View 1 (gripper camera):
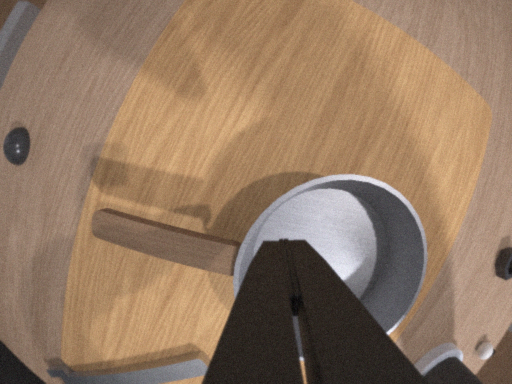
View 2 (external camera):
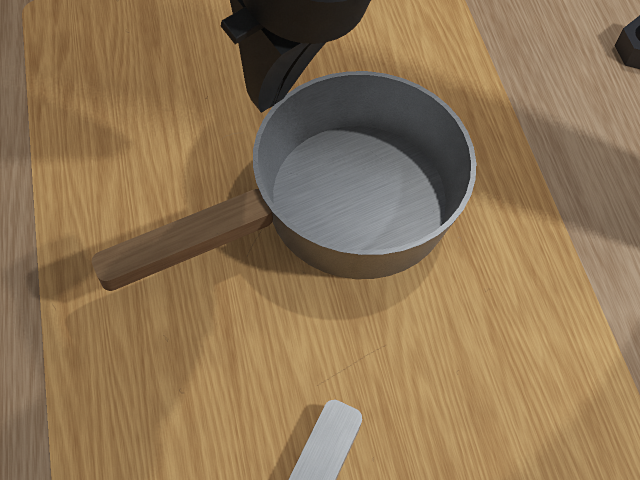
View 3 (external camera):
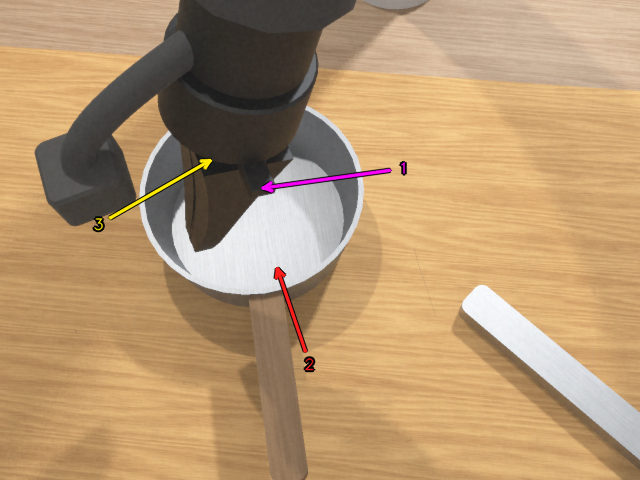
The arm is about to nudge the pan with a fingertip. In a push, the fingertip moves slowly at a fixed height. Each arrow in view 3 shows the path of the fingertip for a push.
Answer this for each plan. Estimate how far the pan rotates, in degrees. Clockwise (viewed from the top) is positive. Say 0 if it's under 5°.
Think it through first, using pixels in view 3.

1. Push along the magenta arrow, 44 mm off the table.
Center of mass: (257, 219)
Path: (389, 170) to (263, 187)
Looking along the push, its line passes 11 mm right of the center of mass.
Pushing on the right turns it counterclockwise.
Answer: -15
